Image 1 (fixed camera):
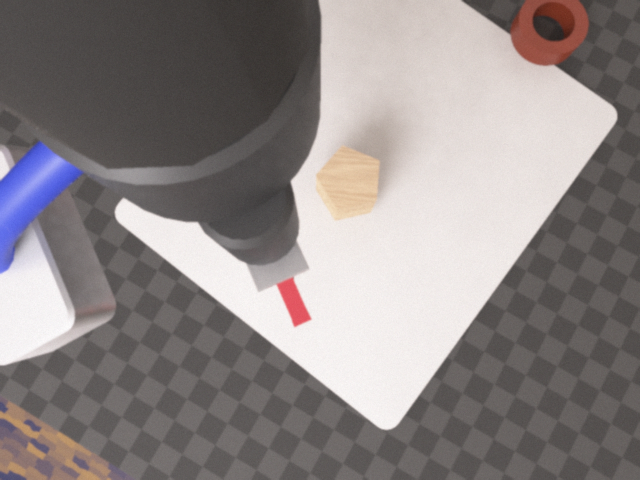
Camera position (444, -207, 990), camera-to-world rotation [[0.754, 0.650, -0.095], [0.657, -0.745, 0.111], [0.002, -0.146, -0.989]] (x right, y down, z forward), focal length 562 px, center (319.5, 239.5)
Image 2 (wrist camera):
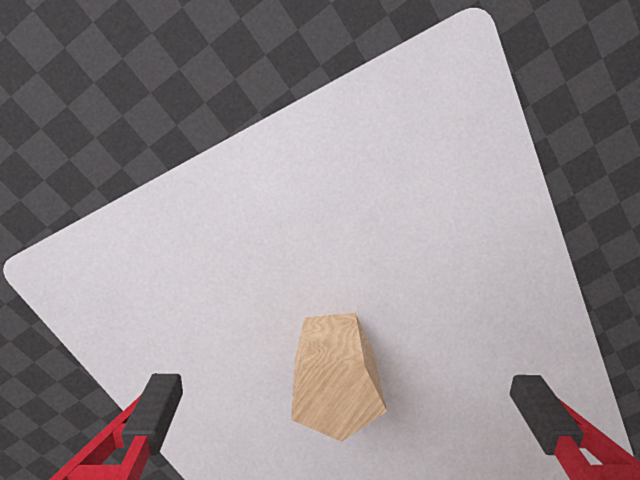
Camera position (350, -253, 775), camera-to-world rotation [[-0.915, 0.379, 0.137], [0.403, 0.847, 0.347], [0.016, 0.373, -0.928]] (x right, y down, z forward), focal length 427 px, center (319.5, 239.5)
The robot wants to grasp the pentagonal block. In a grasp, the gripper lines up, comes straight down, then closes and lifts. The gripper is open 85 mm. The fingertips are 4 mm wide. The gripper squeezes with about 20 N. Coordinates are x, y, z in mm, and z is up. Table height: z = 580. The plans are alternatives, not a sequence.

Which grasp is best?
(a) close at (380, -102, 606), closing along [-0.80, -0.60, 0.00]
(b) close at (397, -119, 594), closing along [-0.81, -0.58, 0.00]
(b)

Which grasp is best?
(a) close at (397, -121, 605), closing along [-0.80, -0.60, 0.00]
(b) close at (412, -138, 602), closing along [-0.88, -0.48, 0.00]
(a)

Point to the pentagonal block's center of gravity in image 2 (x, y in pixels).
(335, 371)
